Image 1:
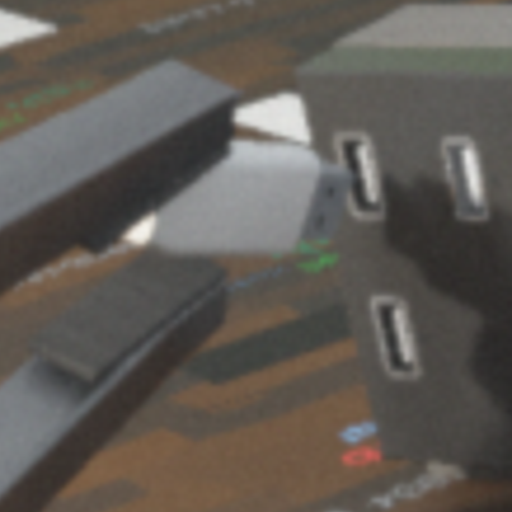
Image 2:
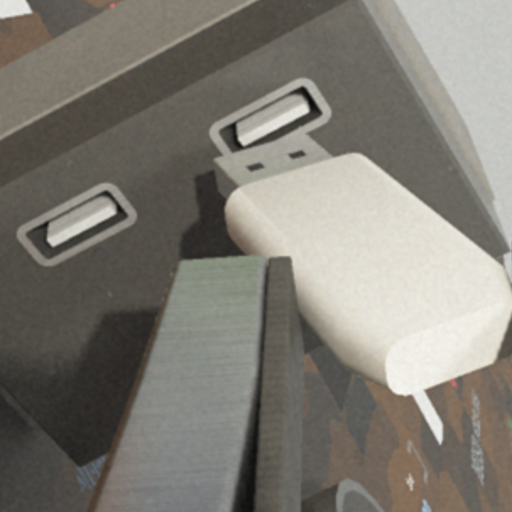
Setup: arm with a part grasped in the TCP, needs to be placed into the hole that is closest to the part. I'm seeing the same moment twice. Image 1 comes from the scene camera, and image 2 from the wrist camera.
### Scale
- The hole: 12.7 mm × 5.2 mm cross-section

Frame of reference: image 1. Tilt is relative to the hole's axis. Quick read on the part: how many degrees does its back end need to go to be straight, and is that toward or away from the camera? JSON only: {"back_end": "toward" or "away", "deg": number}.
{"back_end": "away", "deg": 9}
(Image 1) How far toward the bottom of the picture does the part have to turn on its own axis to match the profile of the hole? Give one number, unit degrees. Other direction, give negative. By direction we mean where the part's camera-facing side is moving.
-23
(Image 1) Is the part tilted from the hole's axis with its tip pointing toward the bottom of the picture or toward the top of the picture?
down
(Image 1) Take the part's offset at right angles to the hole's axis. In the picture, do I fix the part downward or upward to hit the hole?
Fix it upward in the picture.
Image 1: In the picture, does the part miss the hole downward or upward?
It misses downward in the picture.
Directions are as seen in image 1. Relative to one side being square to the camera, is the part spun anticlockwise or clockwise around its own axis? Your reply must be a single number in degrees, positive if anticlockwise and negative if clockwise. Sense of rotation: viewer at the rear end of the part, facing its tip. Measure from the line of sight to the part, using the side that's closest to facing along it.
-23
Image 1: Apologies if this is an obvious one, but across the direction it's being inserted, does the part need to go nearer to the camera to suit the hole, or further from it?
nearer
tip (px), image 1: (335, 202)
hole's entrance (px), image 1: (360, 176)
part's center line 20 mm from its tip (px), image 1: (261, 199)
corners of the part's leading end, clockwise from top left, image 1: (336, 162), (356, 174), (334, 241), (313, 229)
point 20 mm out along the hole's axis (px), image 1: (292, 215)
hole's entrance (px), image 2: (270, 122)
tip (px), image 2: (261, 161)
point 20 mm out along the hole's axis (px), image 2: (282, 209)
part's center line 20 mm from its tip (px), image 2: (327, 224)
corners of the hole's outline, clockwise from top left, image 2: (216, 130), (304, 83), (324, 114), (237, 160)
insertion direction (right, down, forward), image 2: [-0.14, -0.50, 0.86]
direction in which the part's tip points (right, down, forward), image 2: [-0.43, -0.32, 0.84]
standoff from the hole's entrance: 8.1 mm
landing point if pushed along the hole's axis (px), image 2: (257, 128)
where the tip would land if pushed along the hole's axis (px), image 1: (362, 186)
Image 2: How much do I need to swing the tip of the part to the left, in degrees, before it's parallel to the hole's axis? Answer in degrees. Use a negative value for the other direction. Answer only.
-18
